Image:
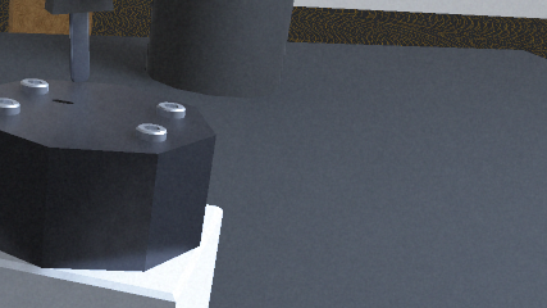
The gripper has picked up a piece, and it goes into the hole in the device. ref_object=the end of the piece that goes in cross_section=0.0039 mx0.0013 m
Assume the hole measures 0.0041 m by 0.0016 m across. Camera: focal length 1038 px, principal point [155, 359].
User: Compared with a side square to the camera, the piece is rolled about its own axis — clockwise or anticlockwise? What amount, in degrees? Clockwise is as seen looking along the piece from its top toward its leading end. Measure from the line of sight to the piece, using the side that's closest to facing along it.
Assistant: Unclear from this view: somewhere between 15 degrees anticlockwise and 45 degrees anticlockwise. A closer look or another angle would help.
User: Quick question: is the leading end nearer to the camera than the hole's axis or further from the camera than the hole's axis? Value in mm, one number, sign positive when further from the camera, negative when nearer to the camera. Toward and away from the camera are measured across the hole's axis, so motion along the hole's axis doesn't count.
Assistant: 15
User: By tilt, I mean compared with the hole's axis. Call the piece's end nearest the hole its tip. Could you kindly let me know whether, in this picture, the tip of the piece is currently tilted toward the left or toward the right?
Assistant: The tip is tilted toward the right.
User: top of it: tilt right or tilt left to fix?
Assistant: right
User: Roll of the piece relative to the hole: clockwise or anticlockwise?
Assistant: Anticlockwise
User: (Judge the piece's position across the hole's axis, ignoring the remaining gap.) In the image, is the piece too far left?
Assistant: No
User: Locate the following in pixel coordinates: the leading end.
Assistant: [79, 81]
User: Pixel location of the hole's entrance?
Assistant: [62, 101]
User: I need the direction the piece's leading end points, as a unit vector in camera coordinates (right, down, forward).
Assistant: [-0.03, 0.85, 0.53]
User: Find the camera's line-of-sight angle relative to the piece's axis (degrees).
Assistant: 73 degrees
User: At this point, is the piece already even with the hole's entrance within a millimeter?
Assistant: Yes
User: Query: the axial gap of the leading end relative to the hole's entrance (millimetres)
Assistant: 0 mm
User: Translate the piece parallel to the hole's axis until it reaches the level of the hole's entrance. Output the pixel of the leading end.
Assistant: [79, 82]
